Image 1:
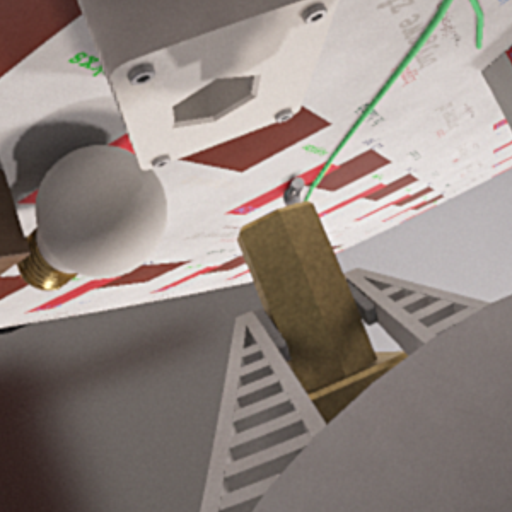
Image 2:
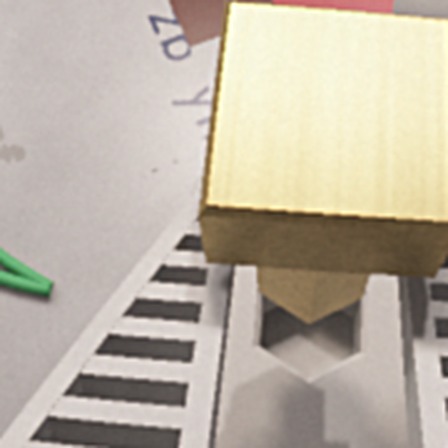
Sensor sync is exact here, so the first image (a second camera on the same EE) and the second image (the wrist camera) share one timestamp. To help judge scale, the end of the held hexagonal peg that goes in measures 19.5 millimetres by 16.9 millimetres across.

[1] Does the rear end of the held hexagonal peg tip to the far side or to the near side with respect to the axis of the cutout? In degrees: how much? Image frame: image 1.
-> 0°
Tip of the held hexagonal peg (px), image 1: (272, 217)
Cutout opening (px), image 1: (215, 102)
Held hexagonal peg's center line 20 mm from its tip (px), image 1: (307, 304)
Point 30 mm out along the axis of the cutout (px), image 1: (268, 223)
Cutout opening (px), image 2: (311, 319)
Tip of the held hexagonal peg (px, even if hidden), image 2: (311, 267)
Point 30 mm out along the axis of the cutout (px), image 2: (319, 267)
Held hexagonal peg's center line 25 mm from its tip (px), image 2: (320, 206)
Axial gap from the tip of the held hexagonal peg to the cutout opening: 29.1 mm
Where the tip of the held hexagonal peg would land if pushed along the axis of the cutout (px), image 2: (304, 318)
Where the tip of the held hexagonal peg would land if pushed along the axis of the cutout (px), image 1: (220, 100)
